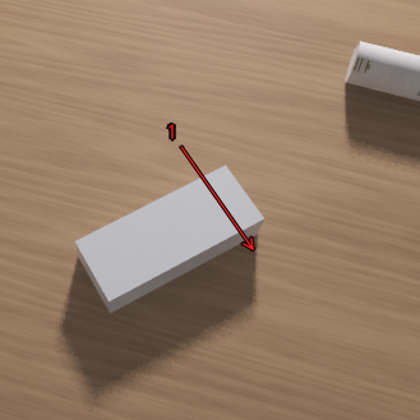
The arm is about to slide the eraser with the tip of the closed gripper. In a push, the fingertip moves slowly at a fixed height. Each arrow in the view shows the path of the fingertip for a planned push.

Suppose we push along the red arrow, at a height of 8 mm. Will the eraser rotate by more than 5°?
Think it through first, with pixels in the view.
The push goes from [181, 147] to [252, 249].
In the view, it goes mostly down.
The center of mass is at [169, 237].
The push's line passes right of the center of mass.
Pushing down, right of the center of mass, turns it clockwise.
Answer: Yes
